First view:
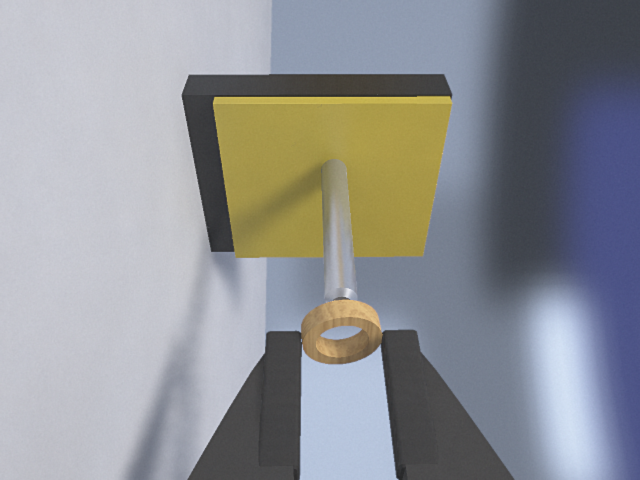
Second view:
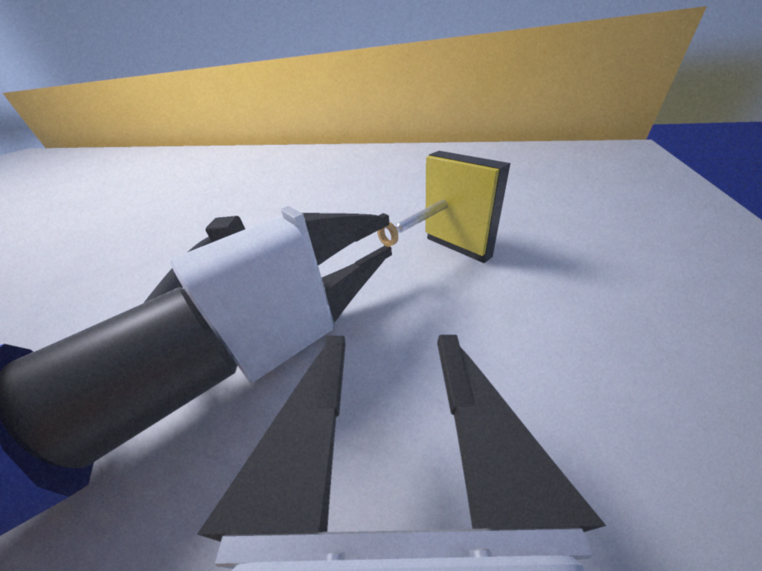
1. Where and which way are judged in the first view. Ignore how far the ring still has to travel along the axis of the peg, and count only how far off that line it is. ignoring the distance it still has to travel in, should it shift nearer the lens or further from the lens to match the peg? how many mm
further from the lens, 0.9 mm

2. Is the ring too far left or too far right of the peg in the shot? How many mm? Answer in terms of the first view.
Left, 0.7 mm

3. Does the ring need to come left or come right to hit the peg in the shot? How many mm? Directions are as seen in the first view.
Right, 0.7 mm

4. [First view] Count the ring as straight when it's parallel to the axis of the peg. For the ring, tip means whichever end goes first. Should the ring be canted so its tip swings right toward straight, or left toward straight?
Right
